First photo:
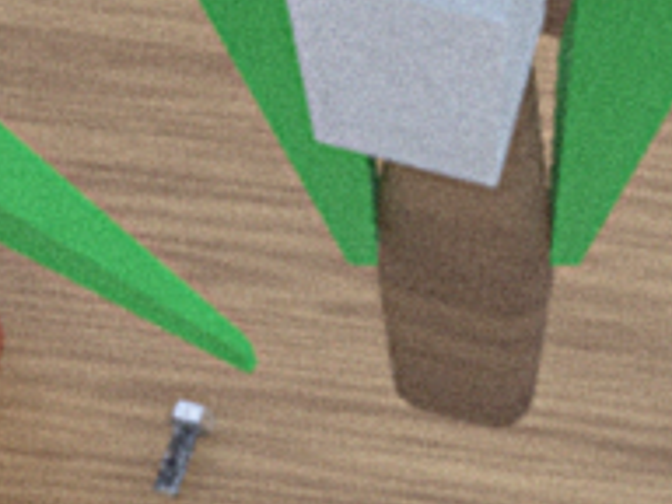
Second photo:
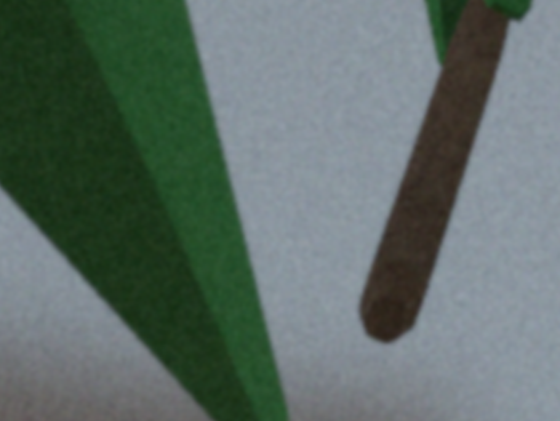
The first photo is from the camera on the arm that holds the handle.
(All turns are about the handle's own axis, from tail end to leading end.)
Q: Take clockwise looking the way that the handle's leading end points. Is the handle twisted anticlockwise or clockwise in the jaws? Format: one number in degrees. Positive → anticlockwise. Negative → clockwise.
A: -15

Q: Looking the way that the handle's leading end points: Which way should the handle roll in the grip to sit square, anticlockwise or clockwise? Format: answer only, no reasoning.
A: anticlockwise

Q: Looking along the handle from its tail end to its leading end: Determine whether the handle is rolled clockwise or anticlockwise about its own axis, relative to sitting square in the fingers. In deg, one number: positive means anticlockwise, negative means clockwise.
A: -15
